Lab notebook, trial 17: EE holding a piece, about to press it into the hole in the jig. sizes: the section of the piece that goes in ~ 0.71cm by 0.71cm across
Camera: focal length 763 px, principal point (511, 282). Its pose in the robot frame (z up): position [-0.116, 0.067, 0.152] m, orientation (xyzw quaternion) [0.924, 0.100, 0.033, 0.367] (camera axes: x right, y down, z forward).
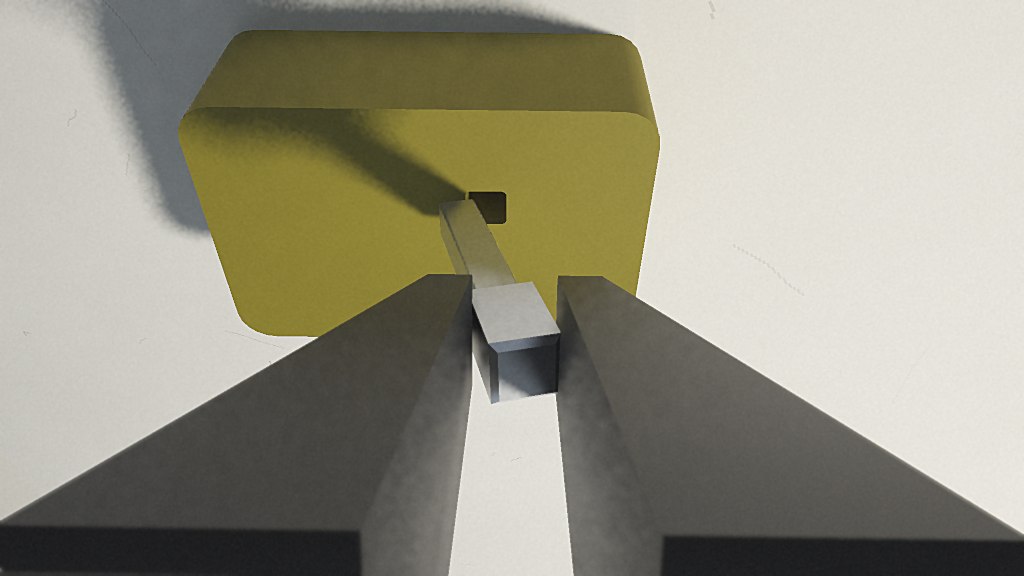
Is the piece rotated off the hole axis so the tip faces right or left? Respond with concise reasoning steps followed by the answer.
Tip at (457, 217)
50 mm back along its center line: (519, 356)
If it were straight, that would be at (436, 429)
The difference has a component of 76.2 px right
At about 7.01 px/mm, that's 76.2 / 7.01 = 10.9 mm
Its tail end leans asin(10.9 / 50) = 13° that way, so its tip points left
So: Left
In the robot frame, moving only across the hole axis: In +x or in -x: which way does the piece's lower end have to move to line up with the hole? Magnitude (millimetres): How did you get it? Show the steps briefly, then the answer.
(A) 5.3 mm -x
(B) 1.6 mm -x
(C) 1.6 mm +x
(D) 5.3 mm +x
Move right ≈ 5.4 mm, along [0.99, 0.11, 0.00]
Move away from the camera ≈ -0.4 mm, along [0.11, -0.99, 0.00]
x: 5.4 × 0.99 + -0.4 × 0.11 = 5.3 mm
So: D
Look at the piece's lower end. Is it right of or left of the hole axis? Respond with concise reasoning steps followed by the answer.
Tip at (457, 217), hole at (486, 207)
Gap along the axis ≈ 3.4 mm
Pushed straight in, it lands at (458, 207)
Its miss has a component of 27.5 px left
Scale that way ≈ 5.06 px/mm
Offset = 27.5 / 5.06 = 5.4 mm
So: Left
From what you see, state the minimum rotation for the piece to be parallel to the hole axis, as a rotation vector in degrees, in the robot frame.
[18, -11, 0]
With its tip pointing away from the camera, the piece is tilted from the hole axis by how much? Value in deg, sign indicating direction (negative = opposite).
17
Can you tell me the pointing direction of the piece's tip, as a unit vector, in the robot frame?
[-0.19, -0.30, -0.94]
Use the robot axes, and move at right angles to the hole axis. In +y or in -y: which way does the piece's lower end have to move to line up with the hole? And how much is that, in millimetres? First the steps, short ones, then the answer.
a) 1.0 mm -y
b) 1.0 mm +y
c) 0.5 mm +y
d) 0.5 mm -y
Move right ≈ 5.4 mm, along [0.99, 0.11, 0.00]
Move away from the camera ≈ -0.4 mm, along [0.11, -0.99, 0.00]
y: 5.4 × 0.11 + -0.4 × -0.99 = 1.0 mm
So: b
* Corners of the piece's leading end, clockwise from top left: (438, 202), (474, 198), (476, 232), (440, 236)
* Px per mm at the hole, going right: 5.1
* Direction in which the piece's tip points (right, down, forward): [-0.23, -0.46, 0.86]
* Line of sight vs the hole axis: 38°
